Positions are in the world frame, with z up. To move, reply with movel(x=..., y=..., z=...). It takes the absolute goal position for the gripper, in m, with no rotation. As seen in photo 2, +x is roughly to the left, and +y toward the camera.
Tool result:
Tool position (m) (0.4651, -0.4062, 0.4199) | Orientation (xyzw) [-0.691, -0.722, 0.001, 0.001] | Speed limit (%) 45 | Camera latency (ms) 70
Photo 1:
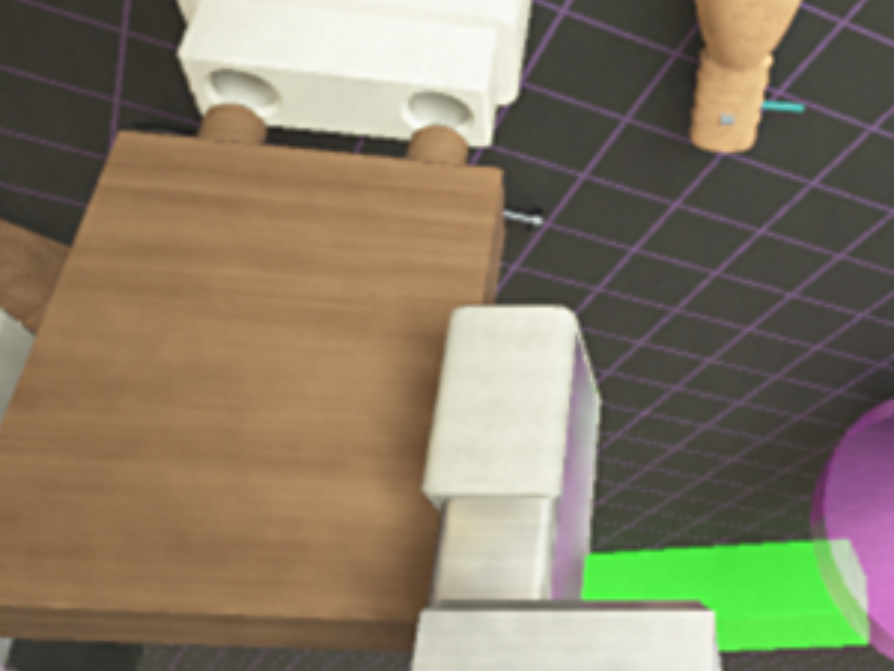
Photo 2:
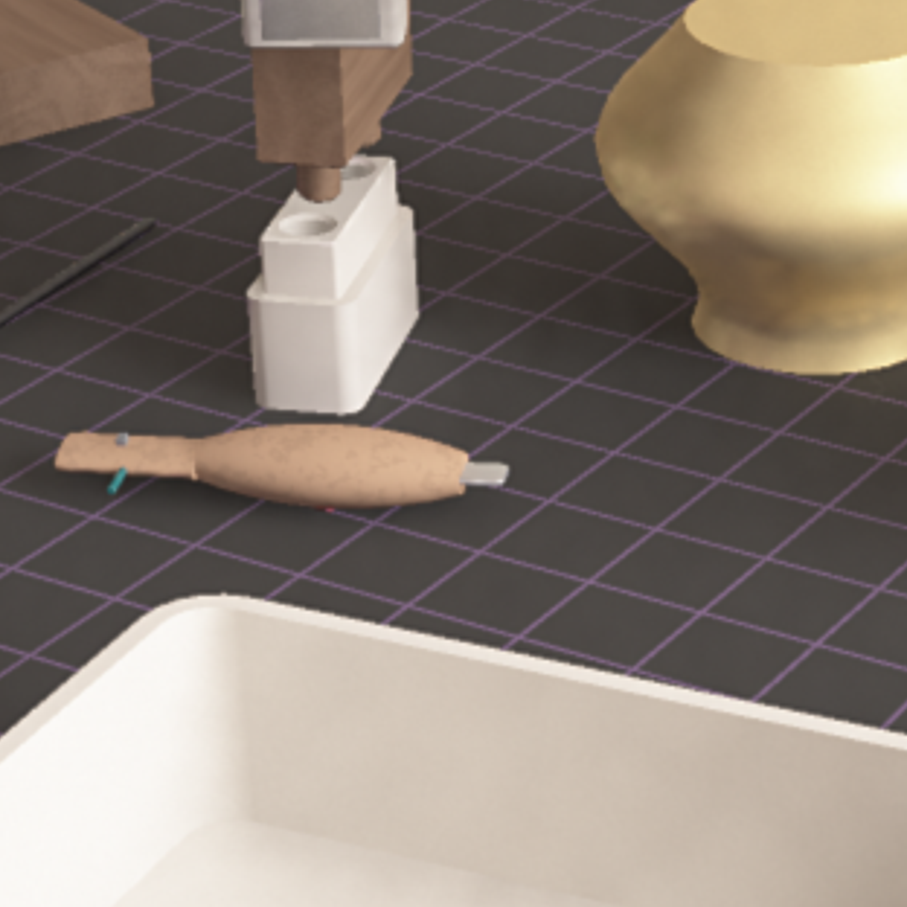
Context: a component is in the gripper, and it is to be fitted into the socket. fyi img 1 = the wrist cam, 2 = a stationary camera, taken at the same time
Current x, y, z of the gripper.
(0.4651, -0.4062, 0.4199)
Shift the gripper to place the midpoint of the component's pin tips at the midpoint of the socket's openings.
movel(x=0.4670, y=-0.4075, z=0.4155)
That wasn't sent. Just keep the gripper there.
movel(x=0.4651, y=-0.4062, z=0.4199)
